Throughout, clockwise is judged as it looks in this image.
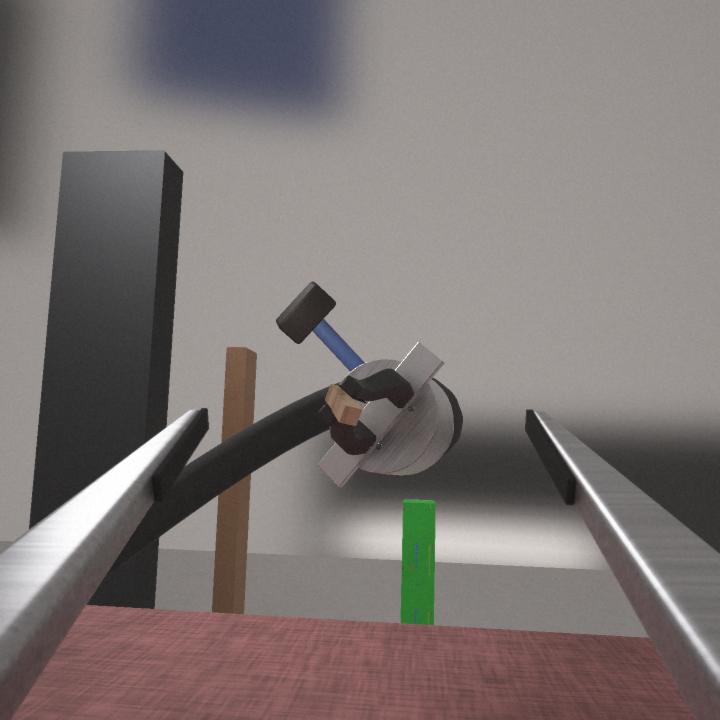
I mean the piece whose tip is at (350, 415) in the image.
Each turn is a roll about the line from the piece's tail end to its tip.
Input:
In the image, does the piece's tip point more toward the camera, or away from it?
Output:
Toward
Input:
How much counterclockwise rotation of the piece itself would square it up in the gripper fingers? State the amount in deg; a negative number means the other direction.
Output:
-20
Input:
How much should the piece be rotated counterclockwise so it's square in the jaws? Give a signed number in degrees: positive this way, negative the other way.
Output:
-20
